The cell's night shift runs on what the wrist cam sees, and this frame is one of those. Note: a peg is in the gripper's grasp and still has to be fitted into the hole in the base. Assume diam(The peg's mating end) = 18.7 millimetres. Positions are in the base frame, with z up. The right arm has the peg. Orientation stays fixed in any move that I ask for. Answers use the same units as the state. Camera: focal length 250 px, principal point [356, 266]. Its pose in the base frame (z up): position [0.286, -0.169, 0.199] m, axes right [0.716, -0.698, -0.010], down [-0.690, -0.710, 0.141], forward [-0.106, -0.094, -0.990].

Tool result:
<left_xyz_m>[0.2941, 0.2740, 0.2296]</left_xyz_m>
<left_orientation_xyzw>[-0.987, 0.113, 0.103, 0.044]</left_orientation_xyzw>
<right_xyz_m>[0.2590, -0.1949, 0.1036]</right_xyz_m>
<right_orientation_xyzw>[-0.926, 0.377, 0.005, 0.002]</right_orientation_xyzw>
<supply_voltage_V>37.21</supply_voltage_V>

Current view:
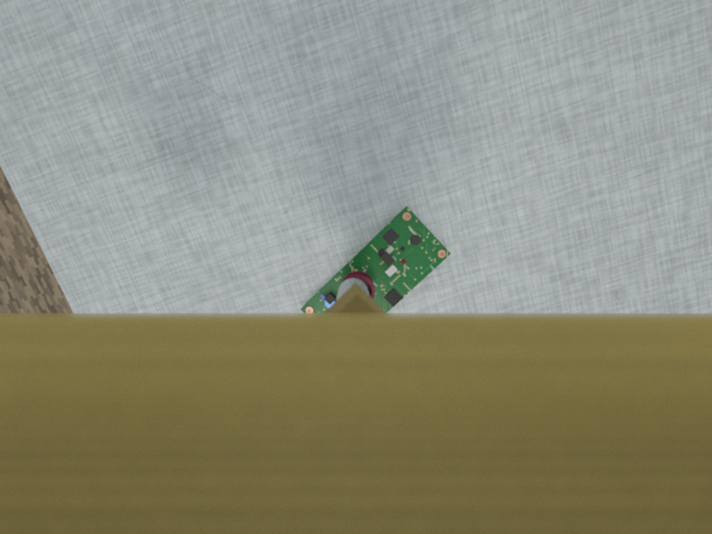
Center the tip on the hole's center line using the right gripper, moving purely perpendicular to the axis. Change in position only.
[-0.0014, -0.0055, 0.0000]

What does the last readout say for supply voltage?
37.21 V
